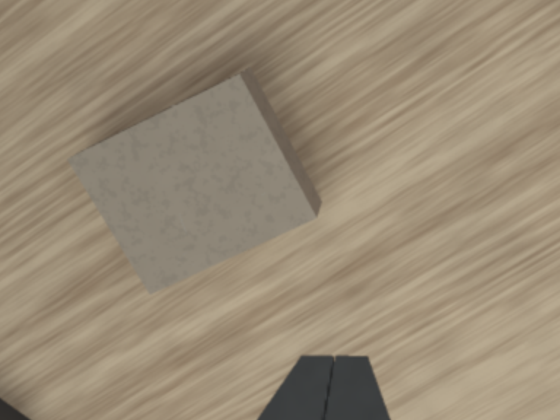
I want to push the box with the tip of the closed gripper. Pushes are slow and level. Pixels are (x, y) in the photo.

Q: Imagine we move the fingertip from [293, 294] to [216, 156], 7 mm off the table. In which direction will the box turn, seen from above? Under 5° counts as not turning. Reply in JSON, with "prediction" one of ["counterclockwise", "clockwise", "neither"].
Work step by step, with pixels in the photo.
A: In the photo, it goes mostly up.
The center of mass is at [199, 181]. Projected to the push's height, it's at [202, 178].
The push's line passes right of the center of mass.
Pushing up, right of the center of mass, turns it counterclockwise.
Answer: {"prediction": "counterclockwise"}
